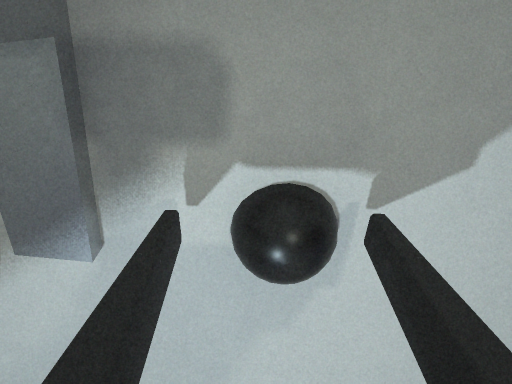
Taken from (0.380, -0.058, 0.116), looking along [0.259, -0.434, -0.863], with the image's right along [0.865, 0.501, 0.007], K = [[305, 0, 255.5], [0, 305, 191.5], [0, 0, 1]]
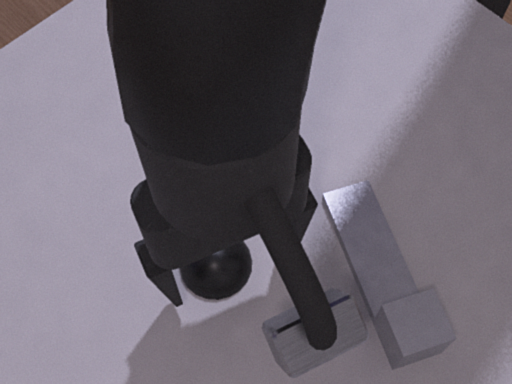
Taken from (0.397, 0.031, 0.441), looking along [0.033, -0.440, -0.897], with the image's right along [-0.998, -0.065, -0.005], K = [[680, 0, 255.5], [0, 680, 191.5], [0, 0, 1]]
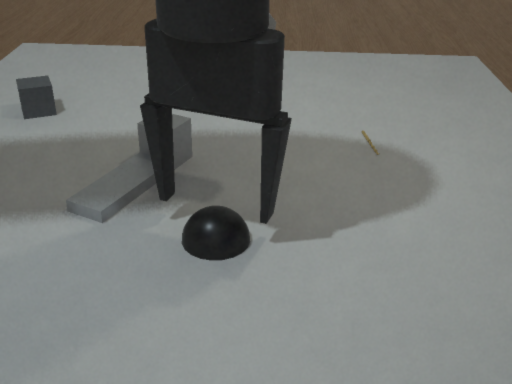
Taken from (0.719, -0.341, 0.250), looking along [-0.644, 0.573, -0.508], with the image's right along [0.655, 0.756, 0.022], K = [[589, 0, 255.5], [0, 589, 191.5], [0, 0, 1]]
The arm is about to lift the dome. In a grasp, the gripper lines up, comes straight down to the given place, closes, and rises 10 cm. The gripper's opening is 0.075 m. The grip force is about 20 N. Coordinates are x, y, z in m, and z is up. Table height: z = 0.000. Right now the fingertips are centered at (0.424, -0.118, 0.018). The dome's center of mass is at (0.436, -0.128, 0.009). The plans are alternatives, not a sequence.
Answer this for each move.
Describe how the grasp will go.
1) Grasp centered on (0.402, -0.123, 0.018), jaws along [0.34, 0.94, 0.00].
The fingers miss it, and close on air.
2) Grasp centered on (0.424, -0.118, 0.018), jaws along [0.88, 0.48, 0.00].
It slips out of the fingers as they lift.
